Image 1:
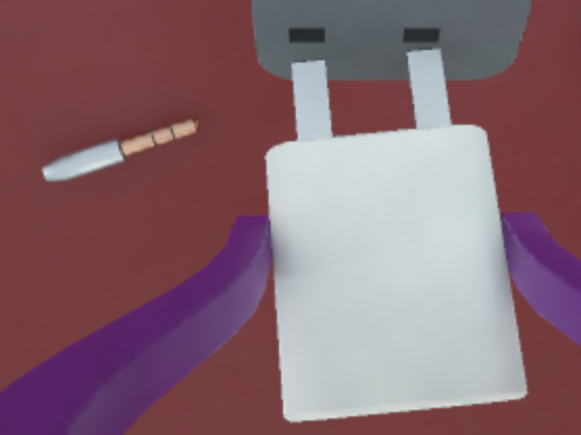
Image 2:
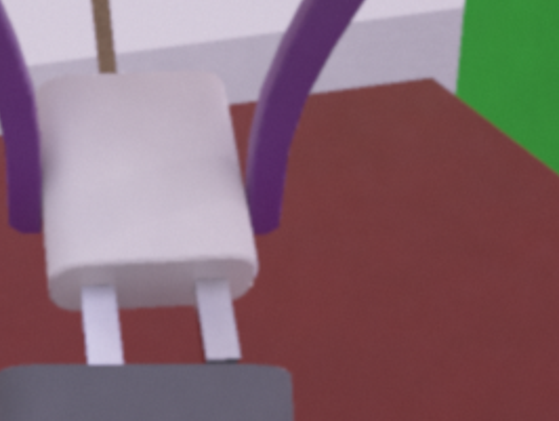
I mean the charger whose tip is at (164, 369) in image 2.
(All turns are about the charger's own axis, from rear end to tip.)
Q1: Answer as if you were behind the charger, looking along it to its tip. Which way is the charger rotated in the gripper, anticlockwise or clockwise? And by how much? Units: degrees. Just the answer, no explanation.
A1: Anticlockwise, 2°
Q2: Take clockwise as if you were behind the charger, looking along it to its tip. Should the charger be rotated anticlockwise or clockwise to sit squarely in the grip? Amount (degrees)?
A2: Clockwise, 2°
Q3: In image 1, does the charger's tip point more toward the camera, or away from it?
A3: Away
